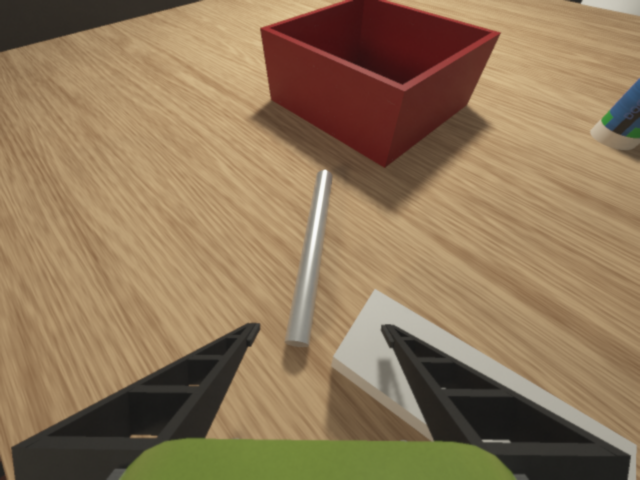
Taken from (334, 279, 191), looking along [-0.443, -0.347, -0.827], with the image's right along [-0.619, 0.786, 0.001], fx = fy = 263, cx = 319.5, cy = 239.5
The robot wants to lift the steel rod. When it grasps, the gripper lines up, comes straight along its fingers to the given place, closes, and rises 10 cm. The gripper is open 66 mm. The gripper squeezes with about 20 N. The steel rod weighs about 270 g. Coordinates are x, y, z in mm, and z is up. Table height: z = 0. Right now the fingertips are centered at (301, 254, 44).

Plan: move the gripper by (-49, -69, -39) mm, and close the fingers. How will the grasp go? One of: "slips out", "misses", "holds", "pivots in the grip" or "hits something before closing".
holds

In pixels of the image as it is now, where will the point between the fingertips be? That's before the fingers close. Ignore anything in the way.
(291, 242)
